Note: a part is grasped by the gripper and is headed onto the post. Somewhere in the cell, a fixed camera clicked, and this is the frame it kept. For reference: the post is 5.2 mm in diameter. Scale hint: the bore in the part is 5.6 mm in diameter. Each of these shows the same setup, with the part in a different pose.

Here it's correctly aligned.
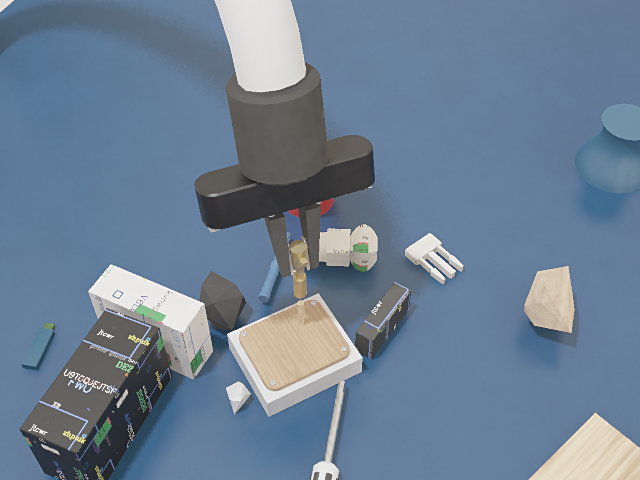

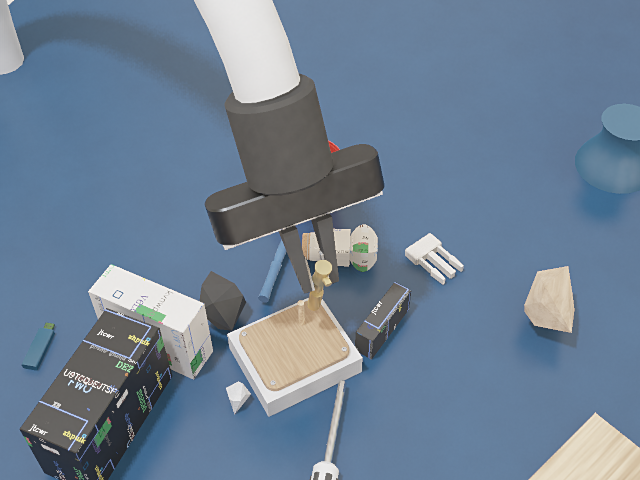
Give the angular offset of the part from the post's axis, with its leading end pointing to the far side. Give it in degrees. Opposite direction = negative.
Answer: 6.7
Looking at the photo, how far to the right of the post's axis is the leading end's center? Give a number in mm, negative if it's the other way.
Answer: 9.8
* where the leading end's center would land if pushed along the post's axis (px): (313, 308)
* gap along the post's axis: 4.9 mm

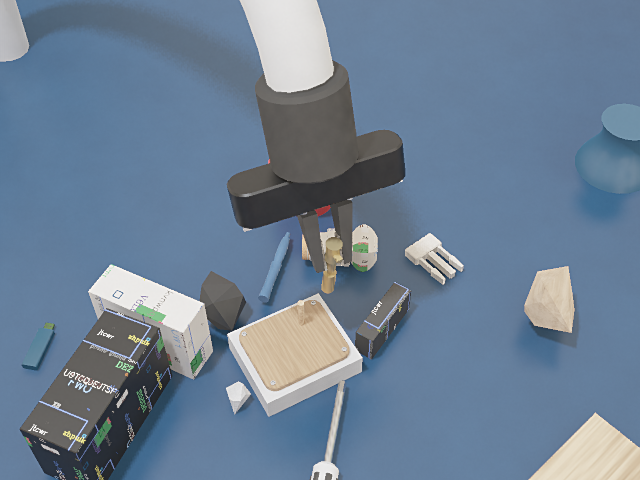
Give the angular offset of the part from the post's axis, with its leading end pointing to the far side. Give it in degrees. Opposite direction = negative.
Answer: 1.8
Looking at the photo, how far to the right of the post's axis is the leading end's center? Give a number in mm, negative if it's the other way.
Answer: 21.1
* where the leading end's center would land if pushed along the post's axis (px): (327, 296)
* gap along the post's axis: 10.2 mm

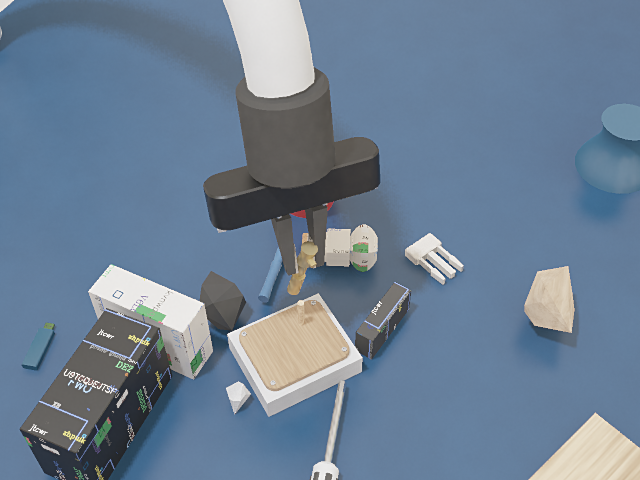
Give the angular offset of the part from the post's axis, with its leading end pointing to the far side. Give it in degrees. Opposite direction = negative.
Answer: 3.4
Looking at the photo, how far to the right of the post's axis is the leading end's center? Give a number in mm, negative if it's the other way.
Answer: -5.4
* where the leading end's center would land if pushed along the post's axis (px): (293, 294)
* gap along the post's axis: 5.4 mm

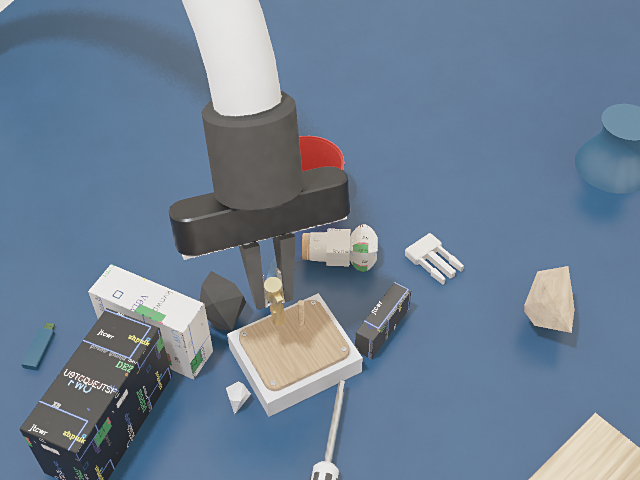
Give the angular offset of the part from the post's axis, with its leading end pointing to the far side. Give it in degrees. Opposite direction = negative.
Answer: 8.1
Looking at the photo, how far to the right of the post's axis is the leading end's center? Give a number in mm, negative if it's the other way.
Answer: -17.7
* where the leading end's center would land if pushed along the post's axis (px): (278, 321)
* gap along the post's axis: 2.0 mm

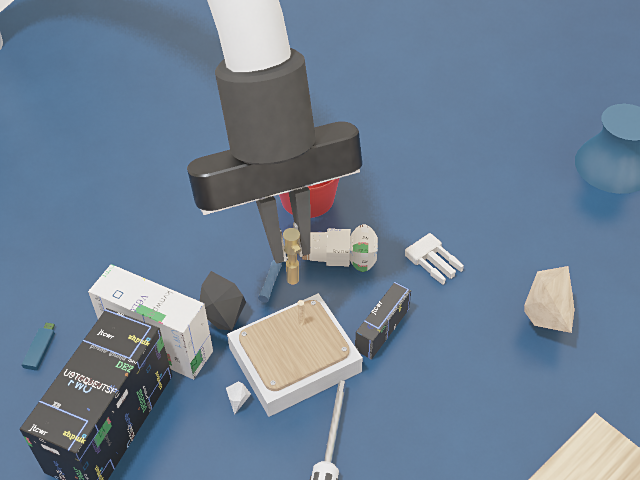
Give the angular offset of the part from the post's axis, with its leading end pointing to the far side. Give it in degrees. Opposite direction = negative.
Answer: 1.2
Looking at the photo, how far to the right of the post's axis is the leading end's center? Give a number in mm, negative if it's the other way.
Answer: -5.2
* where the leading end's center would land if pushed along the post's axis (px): (293, 283)
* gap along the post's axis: 5.3 mm

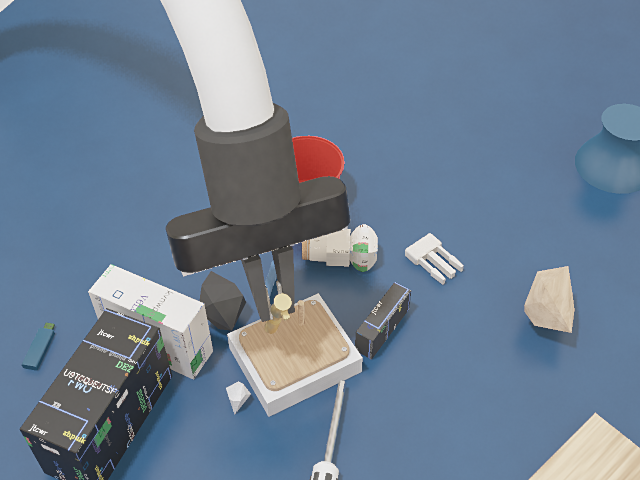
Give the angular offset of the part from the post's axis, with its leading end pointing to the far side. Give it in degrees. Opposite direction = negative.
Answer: 16.1
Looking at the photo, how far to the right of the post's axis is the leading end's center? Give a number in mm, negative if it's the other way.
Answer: -24.3
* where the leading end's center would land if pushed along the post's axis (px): (270, 329)
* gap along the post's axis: 2.0 mm

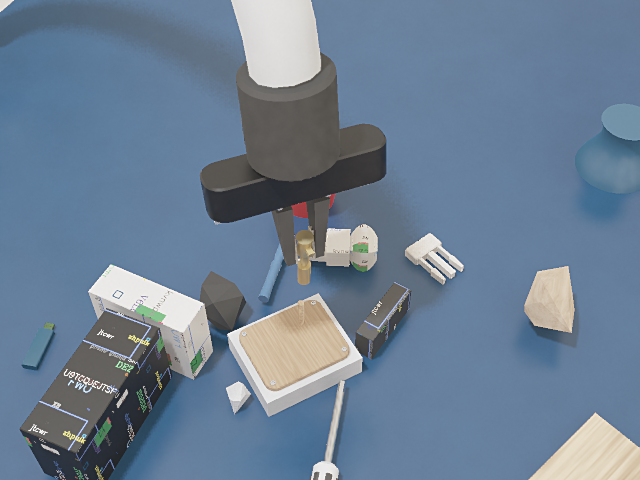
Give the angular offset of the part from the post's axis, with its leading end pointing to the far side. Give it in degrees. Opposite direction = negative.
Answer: 5.8
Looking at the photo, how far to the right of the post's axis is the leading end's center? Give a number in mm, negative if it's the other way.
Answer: 3.1
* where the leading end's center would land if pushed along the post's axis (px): (304, 305)
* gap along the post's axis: 32.5 mm
